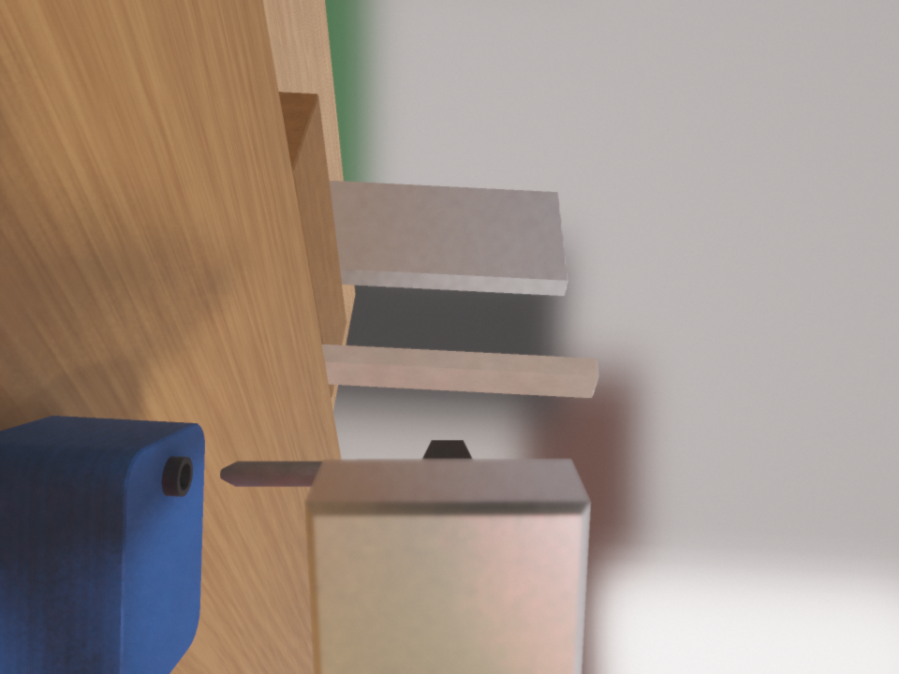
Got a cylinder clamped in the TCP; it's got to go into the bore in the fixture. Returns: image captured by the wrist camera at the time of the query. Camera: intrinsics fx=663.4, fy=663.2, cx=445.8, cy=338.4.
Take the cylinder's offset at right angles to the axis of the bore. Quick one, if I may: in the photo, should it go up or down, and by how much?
Down, 1 mm

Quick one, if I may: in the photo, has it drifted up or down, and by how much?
Up, 1 mm

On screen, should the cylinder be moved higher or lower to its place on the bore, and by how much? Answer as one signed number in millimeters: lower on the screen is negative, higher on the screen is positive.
-1 mm

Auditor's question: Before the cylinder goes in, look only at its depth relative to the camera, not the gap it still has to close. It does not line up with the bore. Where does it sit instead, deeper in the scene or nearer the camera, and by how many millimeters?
Deeper in the scene, 2 mm

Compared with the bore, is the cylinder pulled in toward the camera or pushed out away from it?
Pushed out

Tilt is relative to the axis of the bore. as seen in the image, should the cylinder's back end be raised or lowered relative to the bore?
it should be lowered.
